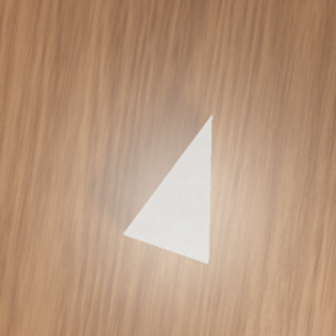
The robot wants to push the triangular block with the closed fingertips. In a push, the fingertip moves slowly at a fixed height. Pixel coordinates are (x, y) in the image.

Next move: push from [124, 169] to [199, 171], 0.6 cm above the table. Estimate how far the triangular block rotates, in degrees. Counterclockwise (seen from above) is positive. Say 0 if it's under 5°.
-41
